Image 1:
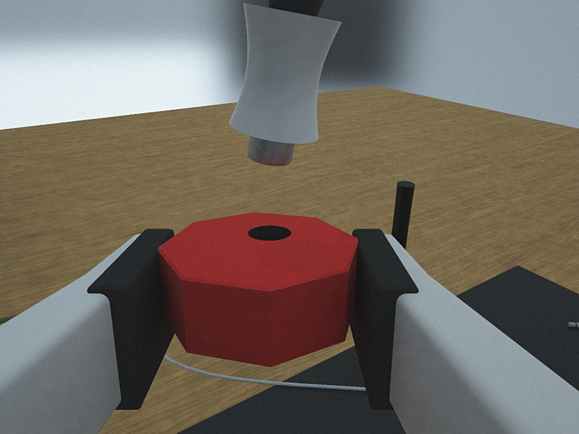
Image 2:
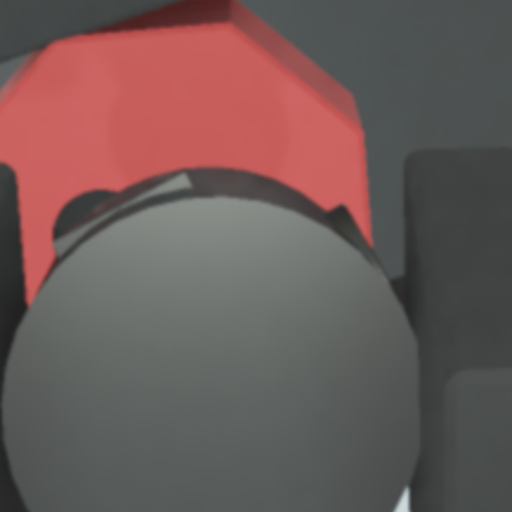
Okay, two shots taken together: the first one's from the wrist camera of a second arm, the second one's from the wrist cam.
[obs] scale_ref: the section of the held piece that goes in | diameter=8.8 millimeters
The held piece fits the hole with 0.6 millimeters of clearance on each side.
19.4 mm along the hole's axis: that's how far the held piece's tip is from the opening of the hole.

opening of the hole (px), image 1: (269, 232)
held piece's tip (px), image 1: (269, 158)
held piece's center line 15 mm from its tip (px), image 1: (282, 80)
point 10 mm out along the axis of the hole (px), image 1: (269, 190)
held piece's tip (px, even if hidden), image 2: (200, 258)
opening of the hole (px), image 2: (102, 237)
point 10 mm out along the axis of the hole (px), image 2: (95, 270)
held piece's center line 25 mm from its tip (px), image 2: (205, 303)
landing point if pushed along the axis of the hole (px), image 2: (203, 196)
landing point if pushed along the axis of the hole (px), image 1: (270, 251)

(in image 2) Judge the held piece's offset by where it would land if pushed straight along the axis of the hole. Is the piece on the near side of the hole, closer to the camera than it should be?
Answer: Yes

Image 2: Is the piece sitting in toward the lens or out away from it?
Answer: in

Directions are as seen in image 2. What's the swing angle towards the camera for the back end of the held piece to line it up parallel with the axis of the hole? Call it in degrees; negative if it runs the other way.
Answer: -11

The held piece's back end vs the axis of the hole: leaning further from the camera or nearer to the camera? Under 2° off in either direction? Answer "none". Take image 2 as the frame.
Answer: nearer

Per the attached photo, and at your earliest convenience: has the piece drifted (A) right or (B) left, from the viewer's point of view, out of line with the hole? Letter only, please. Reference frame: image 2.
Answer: A

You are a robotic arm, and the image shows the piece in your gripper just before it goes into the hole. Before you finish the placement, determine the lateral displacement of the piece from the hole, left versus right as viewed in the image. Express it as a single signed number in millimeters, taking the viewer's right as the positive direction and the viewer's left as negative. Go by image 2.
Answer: +9.3 mm
